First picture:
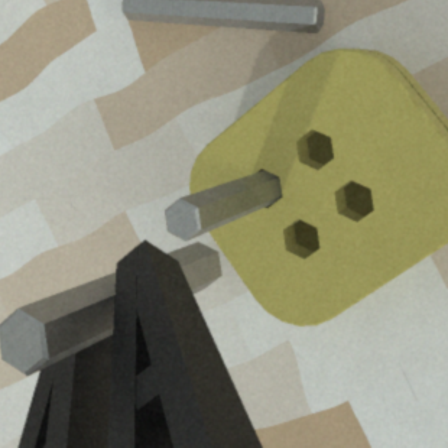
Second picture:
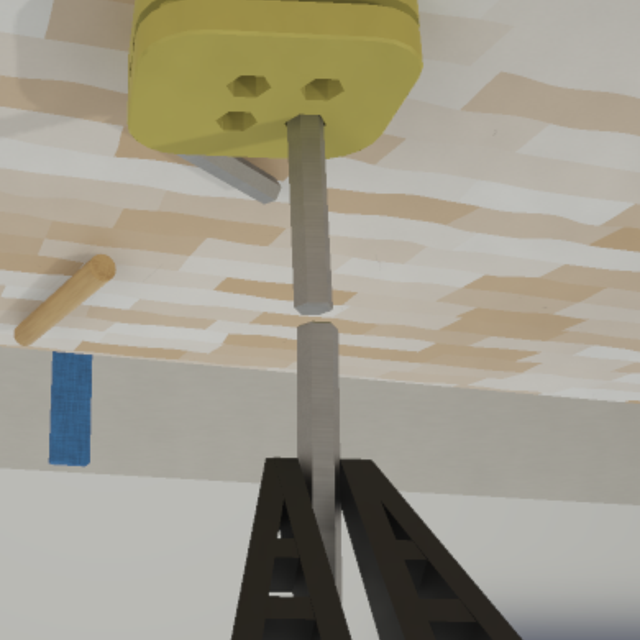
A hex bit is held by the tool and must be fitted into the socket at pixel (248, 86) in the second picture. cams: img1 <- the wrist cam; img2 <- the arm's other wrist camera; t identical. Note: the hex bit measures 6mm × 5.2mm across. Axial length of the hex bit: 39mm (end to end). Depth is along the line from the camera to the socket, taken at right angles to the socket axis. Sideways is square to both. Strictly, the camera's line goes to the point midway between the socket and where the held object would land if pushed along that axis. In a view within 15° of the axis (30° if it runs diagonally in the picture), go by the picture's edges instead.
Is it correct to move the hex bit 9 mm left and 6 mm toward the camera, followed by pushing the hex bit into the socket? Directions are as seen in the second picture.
Yes. It's already straight, so go ahead.
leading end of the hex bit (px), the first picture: (203, 264)
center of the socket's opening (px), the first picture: (354, 201)
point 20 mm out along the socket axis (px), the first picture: (316, 222)
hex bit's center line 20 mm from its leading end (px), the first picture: (126, 297)
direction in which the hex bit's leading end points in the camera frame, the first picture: [0.49, -0.01, 0.87]
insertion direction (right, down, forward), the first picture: [0.50, -0.05, 0.87]
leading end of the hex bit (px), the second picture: (317, 325)
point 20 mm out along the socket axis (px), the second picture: (252, 208)
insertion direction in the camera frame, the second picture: [0.02, -0.96, 0.28]
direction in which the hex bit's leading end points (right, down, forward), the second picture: [0.05, -0.97, 0.25]
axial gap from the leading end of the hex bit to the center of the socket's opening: 37 mm
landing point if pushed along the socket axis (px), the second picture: (307, 101)
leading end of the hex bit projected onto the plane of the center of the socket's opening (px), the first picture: (295, 217)
